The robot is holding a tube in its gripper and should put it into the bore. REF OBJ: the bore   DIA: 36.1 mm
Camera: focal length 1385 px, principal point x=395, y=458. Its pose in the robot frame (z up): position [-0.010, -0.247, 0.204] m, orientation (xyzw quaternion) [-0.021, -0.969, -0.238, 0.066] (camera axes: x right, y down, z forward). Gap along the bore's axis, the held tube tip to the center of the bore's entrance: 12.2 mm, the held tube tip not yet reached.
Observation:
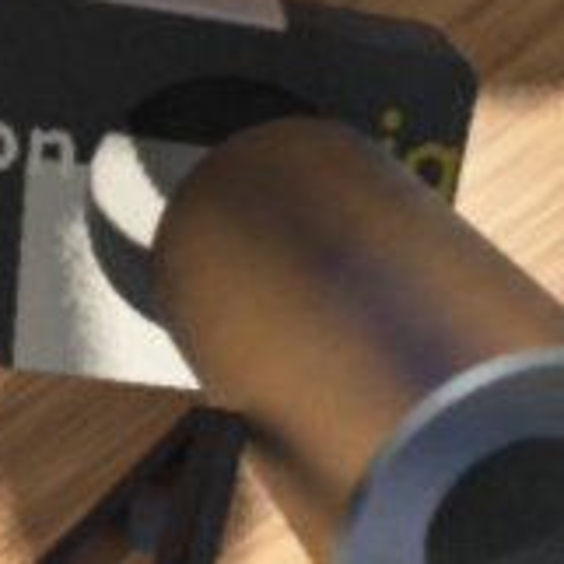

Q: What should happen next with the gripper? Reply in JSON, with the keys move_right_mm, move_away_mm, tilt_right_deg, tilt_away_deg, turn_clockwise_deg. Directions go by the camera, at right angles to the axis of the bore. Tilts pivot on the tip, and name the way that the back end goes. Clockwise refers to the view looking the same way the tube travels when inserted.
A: {"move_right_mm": -6.9, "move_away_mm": -2.4, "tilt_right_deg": -16, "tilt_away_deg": -9, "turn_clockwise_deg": 0}
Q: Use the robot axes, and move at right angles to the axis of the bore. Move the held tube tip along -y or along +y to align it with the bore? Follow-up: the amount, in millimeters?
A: 1.8 mm -y
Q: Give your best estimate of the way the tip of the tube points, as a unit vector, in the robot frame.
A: [0.29, -0.13, -0.95]
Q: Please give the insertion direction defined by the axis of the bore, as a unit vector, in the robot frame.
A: [0.00, 0.00, -1.00]
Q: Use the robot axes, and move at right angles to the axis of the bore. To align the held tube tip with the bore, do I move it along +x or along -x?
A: +x
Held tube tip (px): x=288, y=256
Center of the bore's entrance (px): x=226, y=215
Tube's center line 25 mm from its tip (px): x=369, y=352
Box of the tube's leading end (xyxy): [148, 117, 418, 382]
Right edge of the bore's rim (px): x=363, y=196
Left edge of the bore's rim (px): x=87, y=235
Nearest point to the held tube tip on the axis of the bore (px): x=229, y=246
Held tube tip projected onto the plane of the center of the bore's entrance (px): x=281, y=226
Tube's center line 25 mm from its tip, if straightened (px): x=304, y=333
